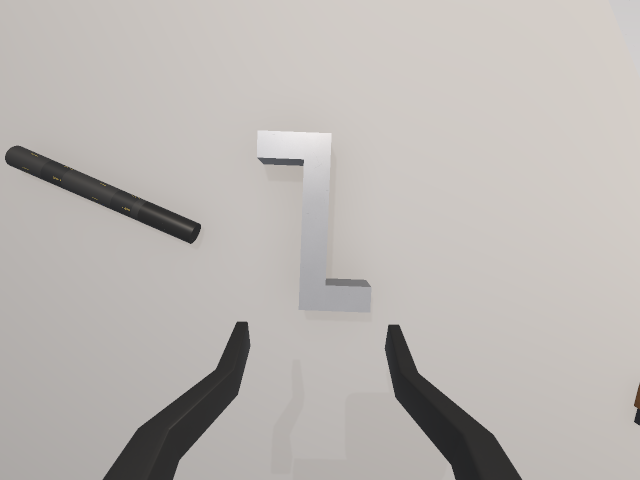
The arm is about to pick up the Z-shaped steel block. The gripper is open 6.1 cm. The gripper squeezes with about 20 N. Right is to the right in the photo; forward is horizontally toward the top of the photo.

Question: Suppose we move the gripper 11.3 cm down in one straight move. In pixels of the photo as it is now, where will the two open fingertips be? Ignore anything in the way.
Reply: (280, 284) and (357, 285)

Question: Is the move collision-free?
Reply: No
